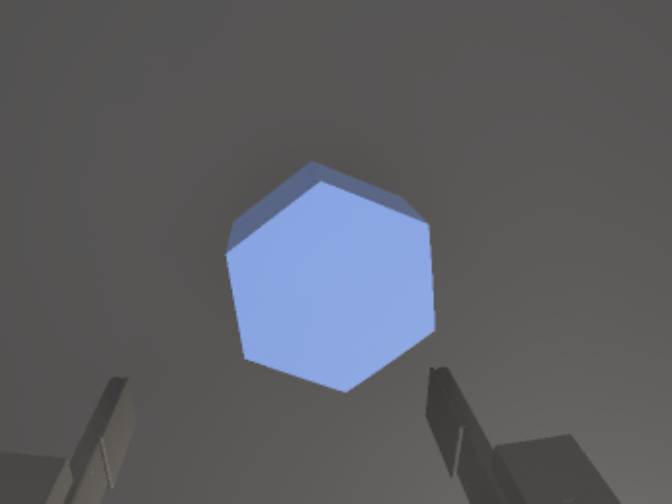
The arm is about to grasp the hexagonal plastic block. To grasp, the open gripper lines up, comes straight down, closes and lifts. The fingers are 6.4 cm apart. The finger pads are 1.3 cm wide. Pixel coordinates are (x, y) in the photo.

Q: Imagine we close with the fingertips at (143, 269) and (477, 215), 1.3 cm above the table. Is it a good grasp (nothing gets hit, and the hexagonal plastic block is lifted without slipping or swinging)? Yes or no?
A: Yes
